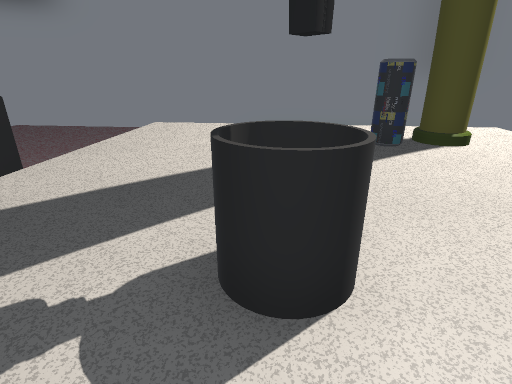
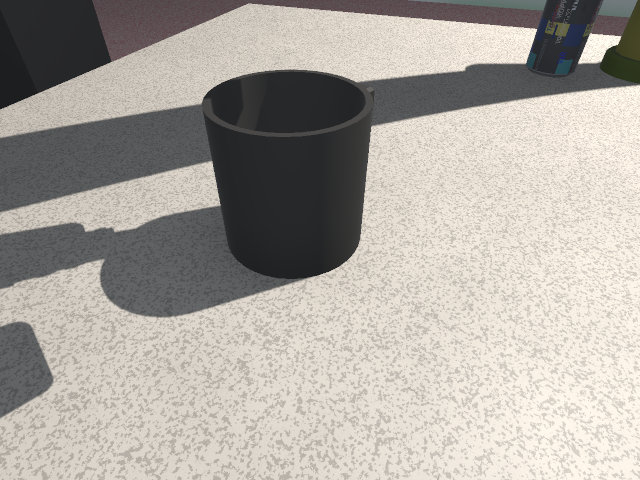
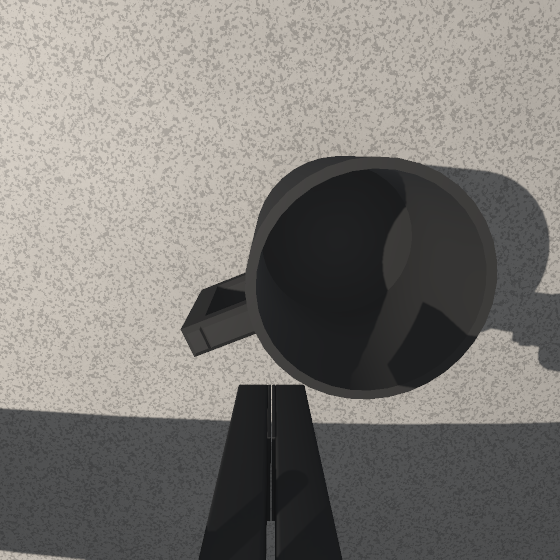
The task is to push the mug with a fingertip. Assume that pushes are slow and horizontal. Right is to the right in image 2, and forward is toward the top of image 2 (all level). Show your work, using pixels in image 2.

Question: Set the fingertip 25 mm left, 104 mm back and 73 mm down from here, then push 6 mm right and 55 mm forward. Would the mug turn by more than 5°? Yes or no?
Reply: Center of mass: (299, 178)
Path: (268, 235) to (291, 162)
Looking along the push, its line passes 1 mm right of the center of mass.
That leaves almost no lever to turn it.
Answer: No
